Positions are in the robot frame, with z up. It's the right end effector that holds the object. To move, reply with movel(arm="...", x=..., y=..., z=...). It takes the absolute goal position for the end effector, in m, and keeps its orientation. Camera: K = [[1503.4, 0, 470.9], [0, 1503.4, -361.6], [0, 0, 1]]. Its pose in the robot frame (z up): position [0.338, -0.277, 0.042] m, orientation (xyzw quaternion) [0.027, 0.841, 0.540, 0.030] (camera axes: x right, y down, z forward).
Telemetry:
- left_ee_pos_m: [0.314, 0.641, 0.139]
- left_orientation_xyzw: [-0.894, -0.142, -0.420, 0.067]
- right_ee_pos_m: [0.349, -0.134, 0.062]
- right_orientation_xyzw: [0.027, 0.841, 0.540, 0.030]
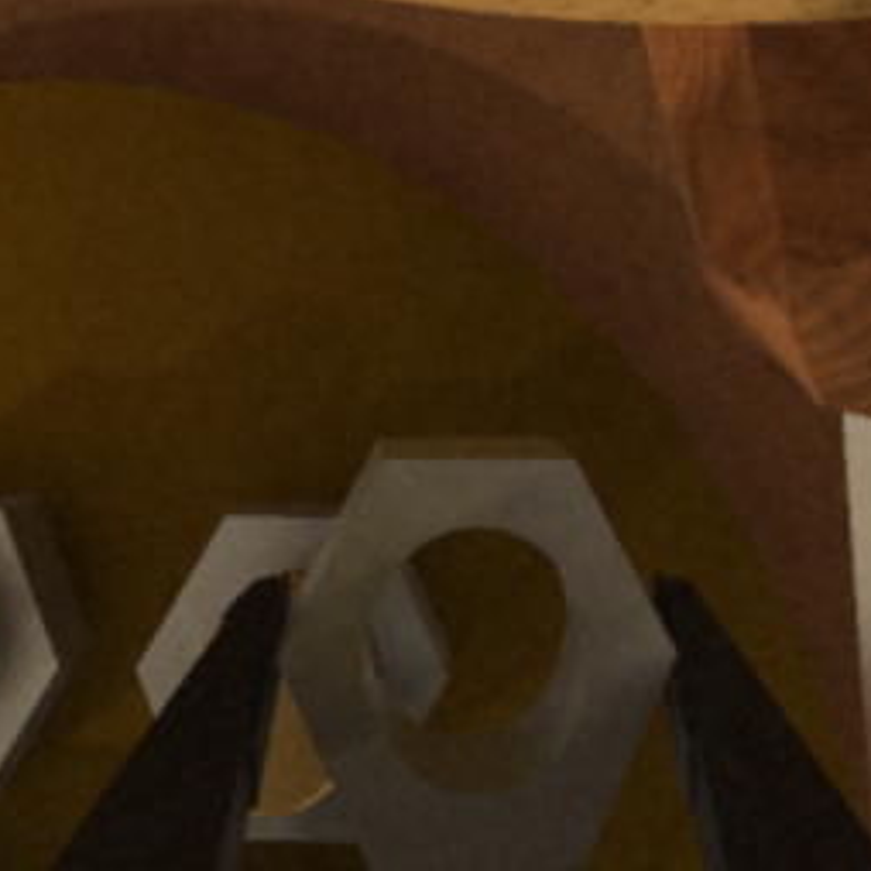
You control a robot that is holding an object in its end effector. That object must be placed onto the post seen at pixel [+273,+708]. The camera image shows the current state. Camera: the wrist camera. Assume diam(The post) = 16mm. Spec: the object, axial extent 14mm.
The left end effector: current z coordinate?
0.139
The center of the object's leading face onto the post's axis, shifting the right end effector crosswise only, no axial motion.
movel(arm="right", x=0.365, y=-0.135, z=0.071)
